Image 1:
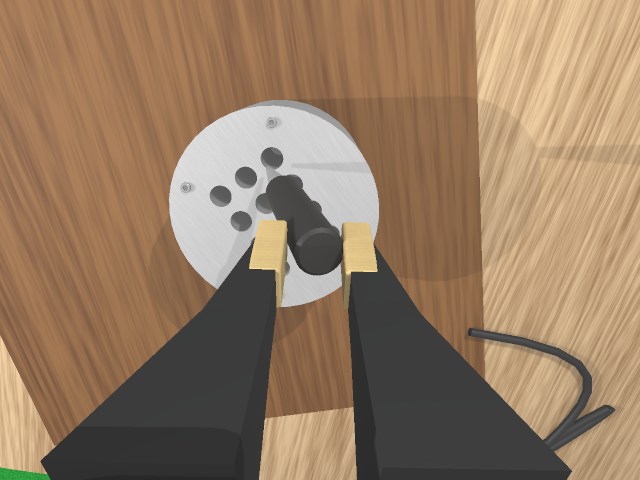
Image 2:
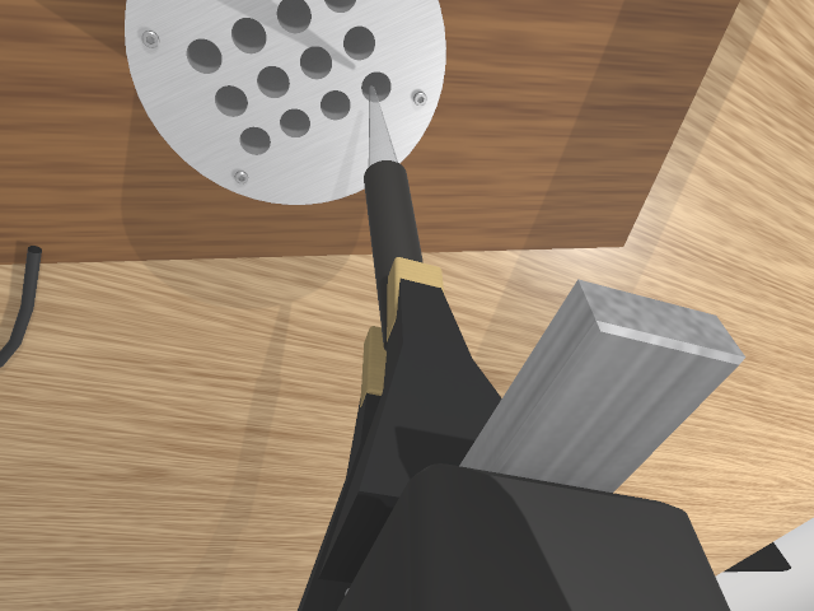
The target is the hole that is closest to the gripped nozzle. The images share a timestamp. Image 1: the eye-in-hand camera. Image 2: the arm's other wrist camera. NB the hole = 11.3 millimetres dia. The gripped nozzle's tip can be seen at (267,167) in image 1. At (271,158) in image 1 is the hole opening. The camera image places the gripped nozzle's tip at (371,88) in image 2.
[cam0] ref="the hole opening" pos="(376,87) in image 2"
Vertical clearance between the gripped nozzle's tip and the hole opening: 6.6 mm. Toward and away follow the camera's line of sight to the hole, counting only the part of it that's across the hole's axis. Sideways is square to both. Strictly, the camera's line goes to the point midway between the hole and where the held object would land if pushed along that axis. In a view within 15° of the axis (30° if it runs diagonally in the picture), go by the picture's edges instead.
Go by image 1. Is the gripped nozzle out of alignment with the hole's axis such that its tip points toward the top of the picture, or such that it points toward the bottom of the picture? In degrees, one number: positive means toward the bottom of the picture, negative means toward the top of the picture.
-1
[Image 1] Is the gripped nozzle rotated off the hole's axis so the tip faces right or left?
left
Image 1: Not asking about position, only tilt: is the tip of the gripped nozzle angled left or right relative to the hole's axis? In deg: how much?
left, 14°
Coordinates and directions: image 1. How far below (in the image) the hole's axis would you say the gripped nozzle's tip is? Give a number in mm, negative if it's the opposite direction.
3.3
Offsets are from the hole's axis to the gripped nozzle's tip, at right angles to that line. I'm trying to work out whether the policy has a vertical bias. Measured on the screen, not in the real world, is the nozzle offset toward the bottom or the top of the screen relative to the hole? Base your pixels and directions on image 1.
Bottom
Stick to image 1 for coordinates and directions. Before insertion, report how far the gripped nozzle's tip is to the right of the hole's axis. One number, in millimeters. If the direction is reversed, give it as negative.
-1.4
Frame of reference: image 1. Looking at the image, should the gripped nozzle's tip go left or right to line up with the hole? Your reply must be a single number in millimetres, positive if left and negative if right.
-1.4
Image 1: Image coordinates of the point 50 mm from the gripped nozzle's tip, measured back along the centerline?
(284,194)
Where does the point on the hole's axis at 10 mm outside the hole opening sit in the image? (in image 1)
(269,162)
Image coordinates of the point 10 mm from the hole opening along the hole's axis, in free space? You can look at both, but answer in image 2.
(381,97)
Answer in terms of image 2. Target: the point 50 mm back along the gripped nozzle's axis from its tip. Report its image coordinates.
(386,185)
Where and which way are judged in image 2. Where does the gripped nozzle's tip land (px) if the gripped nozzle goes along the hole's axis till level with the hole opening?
(368,81)
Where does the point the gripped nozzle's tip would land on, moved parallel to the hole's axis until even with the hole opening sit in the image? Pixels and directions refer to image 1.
(269,165)
